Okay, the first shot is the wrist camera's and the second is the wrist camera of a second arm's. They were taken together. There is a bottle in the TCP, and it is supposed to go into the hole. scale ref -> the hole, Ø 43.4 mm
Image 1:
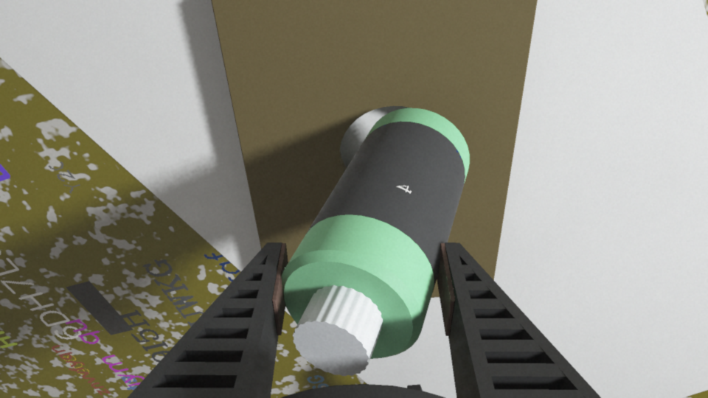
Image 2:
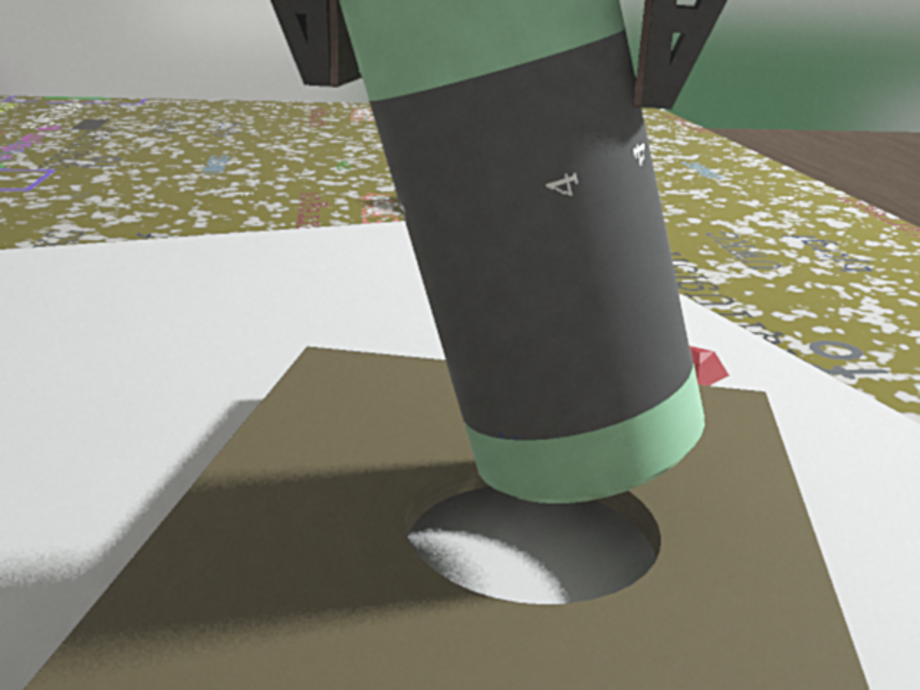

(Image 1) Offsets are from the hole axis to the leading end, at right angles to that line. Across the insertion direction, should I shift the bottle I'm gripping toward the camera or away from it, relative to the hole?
I should shift it away from the camera.

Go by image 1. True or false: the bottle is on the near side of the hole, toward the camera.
True
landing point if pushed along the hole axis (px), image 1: (415, 137)
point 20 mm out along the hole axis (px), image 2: (540, 417)
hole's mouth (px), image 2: (532, 522)

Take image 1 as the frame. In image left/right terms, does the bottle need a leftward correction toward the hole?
Yes

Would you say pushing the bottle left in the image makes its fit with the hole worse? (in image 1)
No
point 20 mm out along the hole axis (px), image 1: (396, 183)

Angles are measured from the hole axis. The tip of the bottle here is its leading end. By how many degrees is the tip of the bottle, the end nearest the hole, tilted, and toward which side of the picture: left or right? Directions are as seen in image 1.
18° to the right
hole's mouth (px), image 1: (393, 154)
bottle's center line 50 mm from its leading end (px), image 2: (519, 164)
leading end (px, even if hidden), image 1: (417, 153)
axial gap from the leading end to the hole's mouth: 11.5 mm
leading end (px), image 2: (590, 447)
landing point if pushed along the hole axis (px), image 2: (584, 505)
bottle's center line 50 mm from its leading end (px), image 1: (380, 236)

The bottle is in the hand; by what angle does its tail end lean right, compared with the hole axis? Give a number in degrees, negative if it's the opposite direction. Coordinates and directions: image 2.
-18
